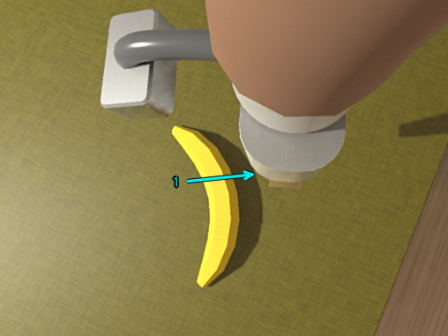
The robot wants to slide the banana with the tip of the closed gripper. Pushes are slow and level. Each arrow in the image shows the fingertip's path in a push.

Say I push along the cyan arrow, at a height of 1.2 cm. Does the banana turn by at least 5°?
Yes
